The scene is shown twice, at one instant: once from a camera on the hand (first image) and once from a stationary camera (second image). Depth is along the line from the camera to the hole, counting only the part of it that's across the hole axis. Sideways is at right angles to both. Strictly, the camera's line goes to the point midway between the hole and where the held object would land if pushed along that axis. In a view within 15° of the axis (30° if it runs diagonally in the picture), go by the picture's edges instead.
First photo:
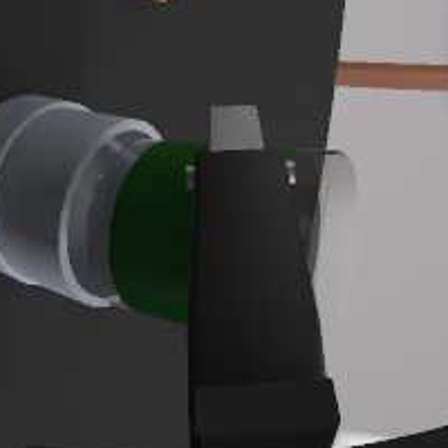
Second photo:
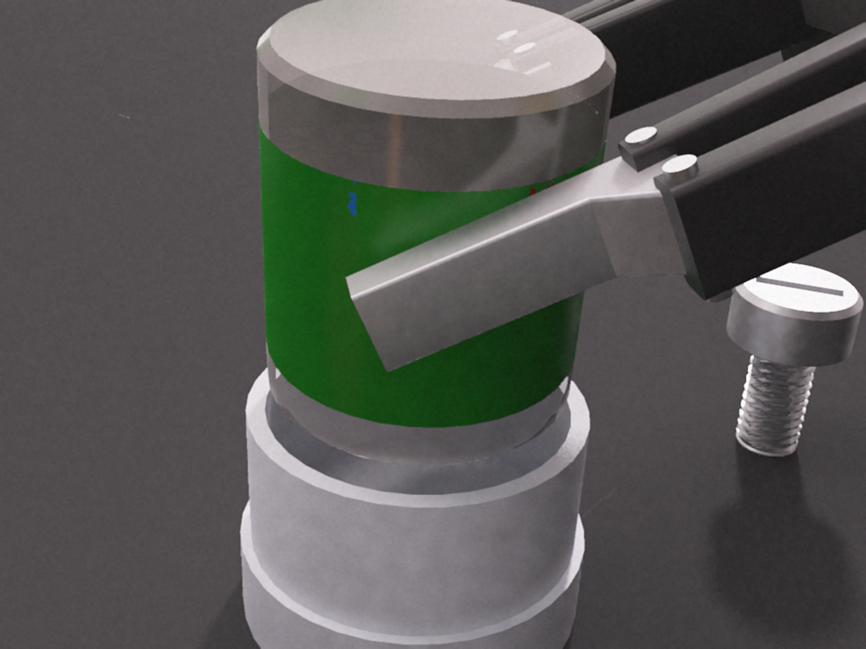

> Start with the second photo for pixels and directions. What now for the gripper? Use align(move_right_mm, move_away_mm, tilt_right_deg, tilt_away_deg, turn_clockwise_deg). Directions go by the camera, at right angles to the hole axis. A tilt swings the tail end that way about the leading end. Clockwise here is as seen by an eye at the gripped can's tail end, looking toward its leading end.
align(0.1, -2.0, 0, 5, 0)
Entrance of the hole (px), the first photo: (124, 215)
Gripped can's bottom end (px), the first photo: (137, 223)
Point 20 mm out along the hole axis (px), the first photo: (177, 229)
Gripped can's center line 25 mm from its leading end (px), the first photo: (205, 235)
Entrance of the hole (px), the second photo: (418, 403)
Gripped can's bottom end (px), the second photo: (419, 376)
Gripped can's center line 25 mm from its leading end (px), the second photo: (425, 263)
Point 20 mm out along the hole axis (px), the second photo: (422, 311)
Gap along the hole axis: 5 mm
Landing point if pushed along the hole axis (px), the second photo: (418, 398)
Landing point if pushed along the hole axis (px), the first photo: (124, 220)
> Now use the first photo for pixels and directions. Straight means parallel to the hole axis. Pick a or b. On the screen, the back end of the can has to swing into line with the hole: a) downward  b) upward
a
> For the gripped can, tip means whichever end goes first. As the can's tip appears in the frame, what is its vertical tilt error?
Tip tilted down
